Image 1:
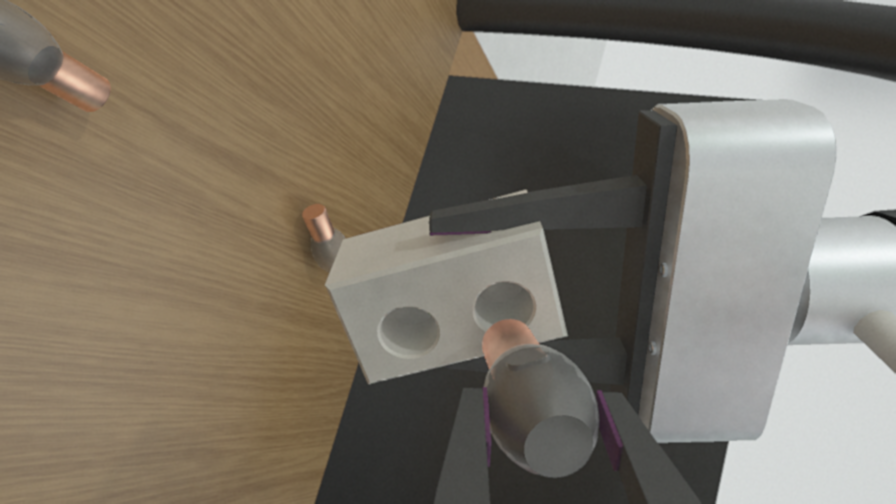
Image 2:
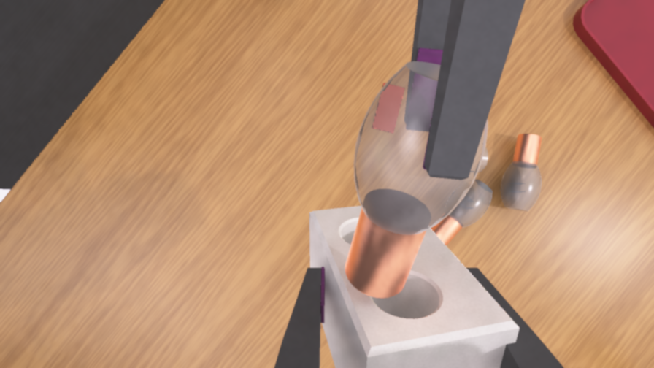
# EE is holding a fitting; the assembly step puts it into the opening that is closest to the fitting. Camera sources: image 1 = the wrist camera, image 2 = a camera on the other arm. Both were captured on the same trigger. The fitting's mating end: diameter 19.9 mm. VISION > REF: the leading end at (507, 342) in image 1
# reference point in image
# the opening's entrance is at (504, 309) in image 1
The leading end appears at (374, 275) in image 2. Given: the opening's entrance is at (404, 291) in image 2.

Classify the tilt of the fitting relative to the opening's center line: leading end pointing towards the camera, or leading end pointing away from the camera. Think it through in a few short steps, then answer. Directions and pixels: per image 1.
Leading end at (507, 342)
50 mm back along its center line: (542, 412)
If it were straight, that would be at (525, 439)
The difference has a component of 21.5 px towards the camera
At about 2.58 px/mm, that's 21.5 / 2.58 = 8.3 mm
Its tail end leans asin(8.3 / 50) = 10° that way, so its leading end points away from the camera
Answer: away

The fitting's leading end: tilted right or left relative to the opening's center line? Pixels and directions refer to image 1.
left

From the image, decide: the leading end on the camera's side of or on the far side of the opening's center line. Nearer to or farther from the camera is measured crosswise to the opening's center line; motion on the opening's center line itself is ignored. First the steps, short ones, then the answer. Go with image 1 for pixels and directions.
Image 1: leading end at (507, 342), opening at (504, 309)
Image 2: leading end at (374, 275), opening at (404, 291)
Let g be the gap along the axis, d the offset away from image 1's camera, and s the offset to the right in image 1
s ≈ -1.2 mm
In image 1 it looks 12.6 mm out along the axis: 0.53 g + 0.85 d = 12.6
In image 2 it looks 3.4 mm out along the axis: 0.77 g - 0.25 d - 0.58 s = 3.4
Solving: g = 6.9 mm, d = 10.5 mm
Answer: far side
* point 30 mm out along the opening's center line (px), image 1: (513, 356)
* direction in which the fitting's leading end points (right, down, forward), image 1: [-0.10, -0.25, 0.96]
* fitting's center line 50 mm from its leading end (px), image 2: (421, 136)
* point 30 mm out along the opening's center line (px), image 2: (413, 213)
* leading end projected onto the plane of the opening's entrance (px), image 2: (372, 292)
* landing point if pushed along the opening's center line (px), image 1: (505, 332)

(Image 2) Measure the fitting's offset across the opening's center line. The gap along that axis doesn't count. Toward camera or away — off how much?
2.5 mm toward the camera.
